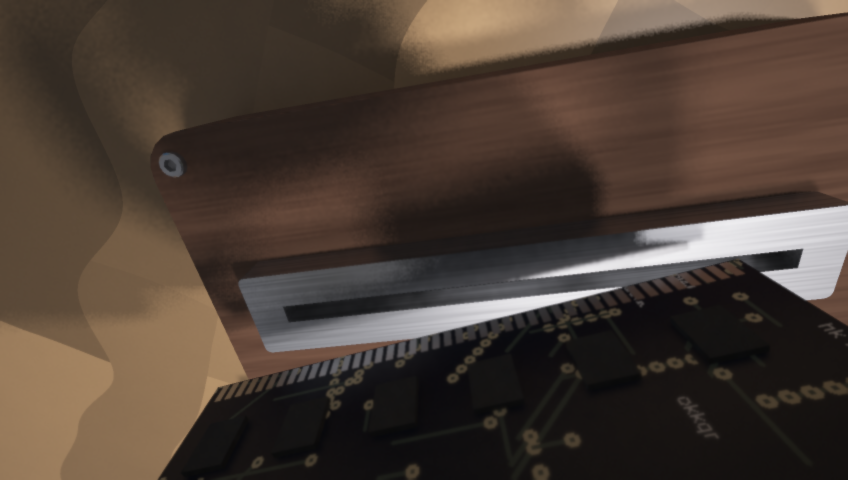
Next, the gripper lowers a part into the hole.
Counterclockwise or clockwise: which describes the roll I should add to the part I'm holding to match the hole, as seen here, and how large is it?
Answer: Clockwise, 8°.

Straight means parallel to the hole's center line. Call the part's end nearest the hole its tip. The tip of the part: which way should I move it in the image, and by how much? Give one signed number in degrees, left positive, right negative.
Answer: -2°

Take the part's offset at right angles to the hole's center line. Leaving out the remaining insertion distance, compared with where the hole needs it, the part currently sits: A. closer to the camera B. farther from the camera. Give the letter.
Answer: B

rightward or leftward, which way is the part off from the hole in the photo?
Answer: leftward

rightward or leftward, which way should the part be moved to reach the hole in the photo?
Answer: rightward

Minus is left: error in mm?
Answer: -13.3 mm
